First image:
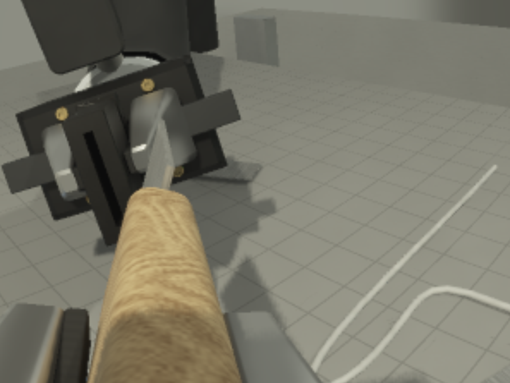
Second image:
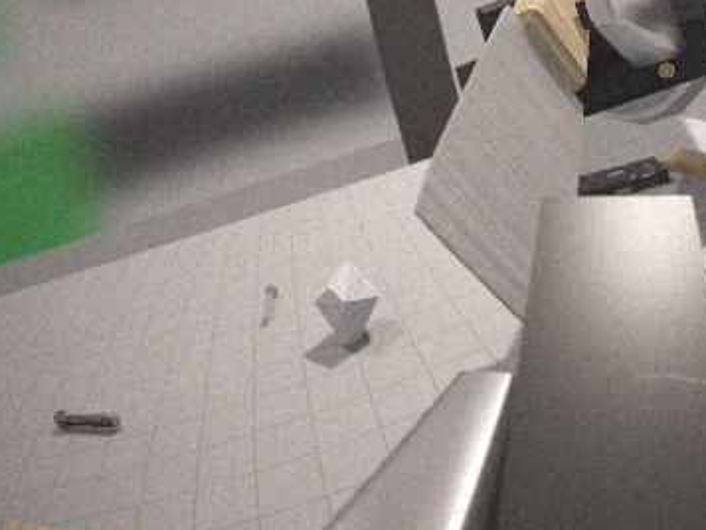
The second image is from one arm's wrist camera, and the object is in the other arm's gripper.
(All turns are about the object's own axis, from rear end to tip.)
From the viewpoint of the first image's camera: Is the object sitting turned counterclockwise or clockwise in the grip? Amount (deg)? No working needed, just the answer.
12 degrees clockwise
